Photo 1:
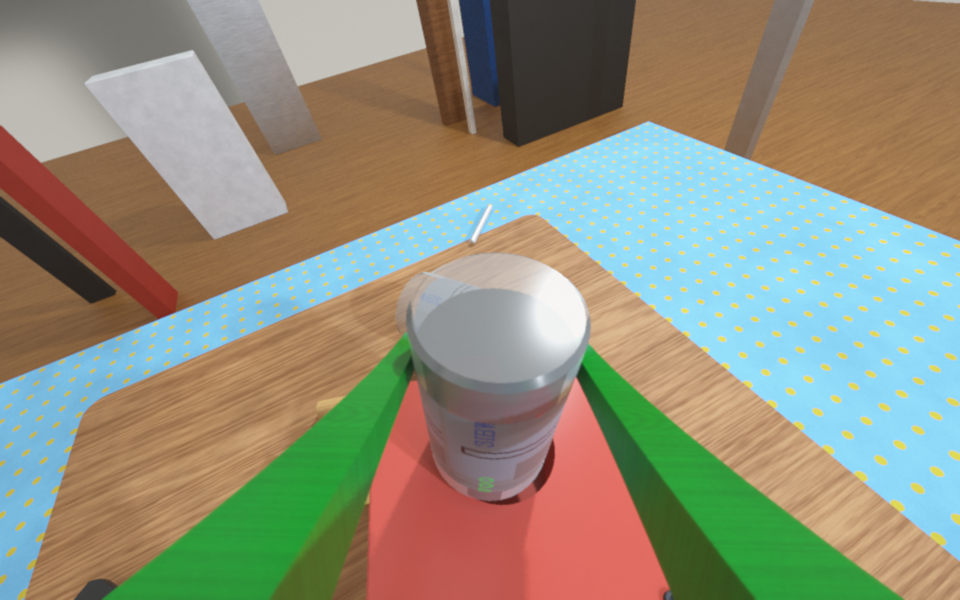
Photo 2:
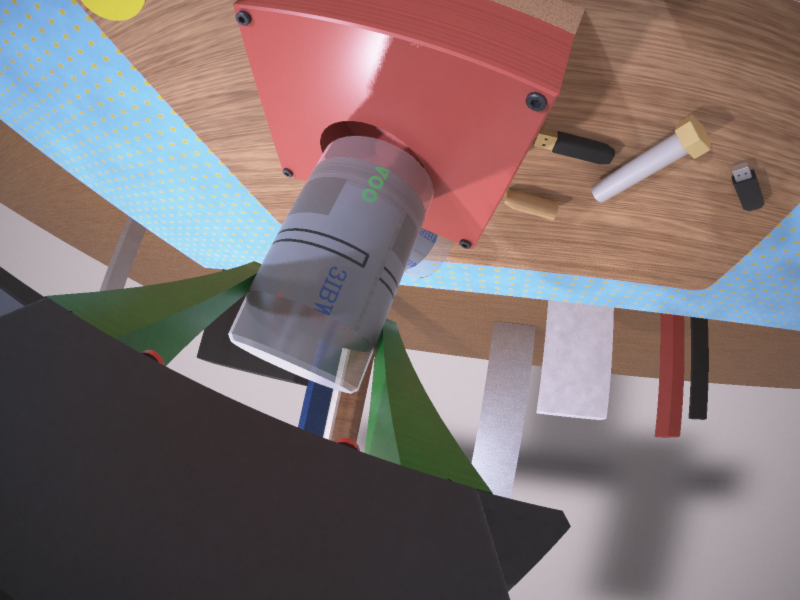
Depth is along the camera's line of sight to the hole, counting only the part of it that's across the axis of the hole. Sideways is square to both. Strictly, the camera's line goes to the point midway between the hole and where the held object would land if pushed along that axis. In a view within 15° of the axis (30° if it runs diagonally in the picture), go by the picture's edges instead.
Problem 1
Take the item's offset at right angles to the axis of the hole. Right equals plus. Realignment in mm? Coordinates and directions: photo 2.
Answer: -5 mm

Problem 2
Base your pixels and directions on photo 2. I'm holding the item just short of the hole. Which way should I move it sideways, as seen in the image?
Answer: Left.

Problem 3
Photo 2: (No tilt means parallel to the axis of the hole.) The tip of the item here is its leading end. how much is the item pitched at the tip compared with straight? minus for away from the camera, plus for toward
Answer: -2.5°

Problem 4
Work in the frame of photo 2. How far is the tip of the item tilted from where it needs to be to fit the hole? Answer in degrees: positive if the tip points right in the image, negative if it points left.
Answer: -3.2°

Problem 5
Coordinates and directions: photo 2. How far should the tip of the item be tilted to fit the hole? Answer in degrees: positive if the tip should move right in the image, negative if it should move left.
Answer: +3.2°
